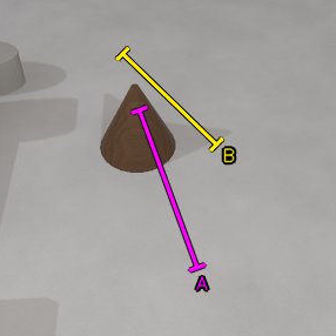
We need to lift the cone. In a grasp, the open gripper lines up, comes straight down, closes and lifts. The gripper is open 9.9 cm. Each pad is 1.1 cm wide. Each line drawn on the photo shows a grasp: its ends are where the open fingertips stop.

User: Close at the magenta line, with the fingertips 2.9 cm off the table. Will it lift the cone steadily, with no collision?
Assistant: No
